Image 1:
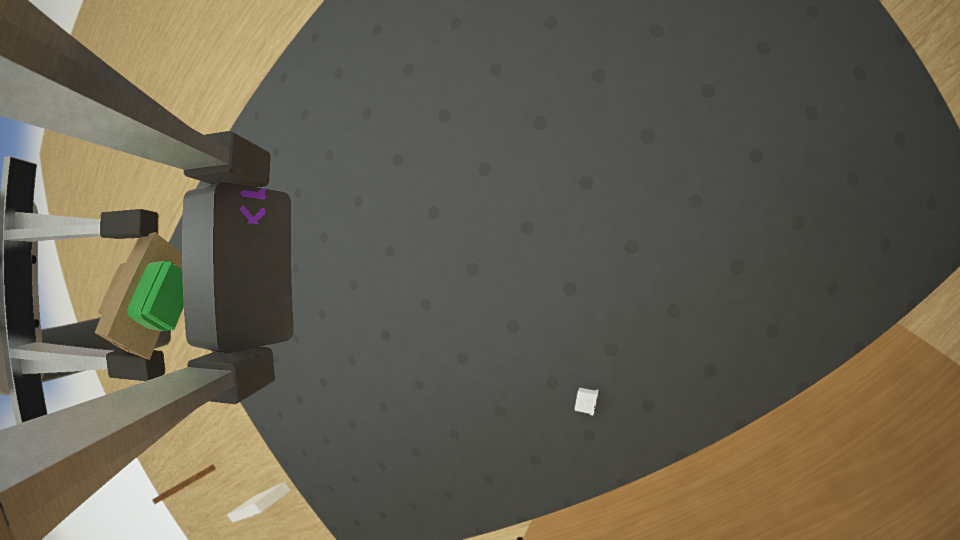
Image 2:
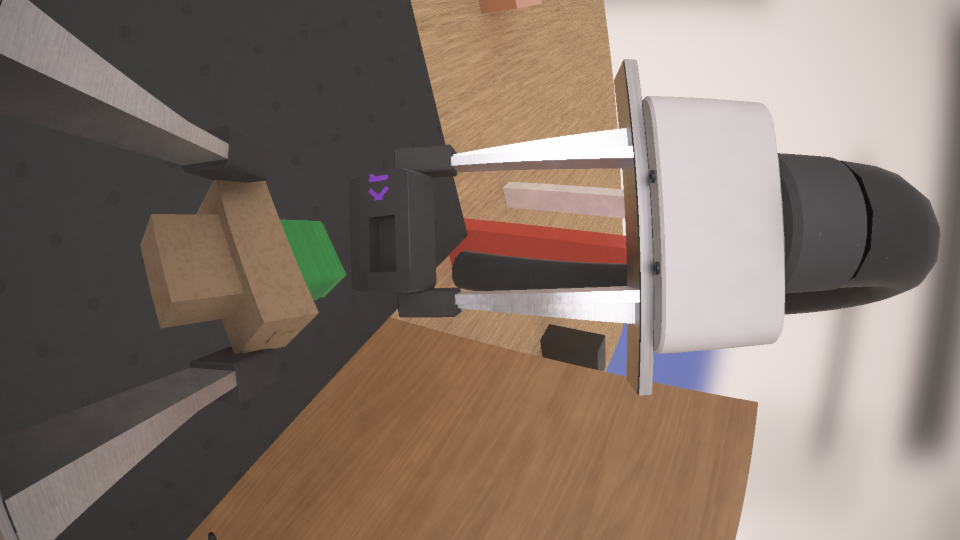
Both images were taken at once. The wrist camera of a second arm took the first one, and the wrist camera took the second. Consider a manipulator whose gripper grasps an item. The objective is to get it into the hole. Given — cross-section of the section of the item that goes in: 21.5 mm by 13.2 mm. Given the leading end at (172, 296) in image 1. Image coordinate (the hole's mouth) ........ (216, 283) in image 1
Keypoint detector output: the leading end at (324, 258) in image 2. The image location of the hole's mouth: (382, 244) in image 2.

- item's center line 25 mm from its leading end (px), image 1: (146, 295)
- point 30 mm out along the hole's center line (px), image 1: (172, 281)
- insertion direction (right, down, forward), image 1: [0.94, -0.02, -0.34]
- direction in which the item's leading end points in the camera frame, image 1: [0.93, -0.05, -0.37]
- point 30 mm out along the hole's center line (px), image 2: (324, 243)
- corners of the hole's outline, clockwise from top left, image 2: (368, 217), (394, 214), (396, 272), (370, 272)
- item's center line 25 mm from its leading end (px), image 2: (261, 263)
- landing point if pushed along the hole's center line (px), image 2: (382, 257)
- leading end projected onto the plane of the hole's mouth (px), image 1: (217, 299)
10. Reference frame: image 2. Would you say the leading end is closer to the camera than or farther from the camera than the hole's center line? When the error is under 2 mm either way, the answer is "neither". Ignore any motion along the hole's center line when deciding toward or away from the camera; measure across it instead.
neither
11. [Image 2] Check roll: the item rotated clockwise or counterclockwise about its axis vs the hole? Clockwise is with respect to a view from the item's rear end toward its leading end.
counterclockwise
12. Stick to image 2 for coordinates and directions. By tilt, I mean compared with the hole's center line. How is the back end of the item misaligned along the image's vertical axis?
Tilted down
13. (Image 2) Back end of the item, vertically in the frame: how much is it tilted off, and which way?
1.7°, down
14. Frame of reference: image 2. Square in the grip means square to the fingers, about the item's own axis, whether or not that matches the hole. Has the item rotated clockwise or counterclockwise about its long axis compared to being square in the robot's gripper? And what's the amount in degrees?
31.9° counterclockwise
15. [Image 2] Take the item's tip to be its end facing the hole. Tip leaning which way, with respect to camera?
Toward the camera.
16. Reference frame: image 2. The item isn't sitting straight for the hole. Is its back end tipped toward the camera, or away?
Away
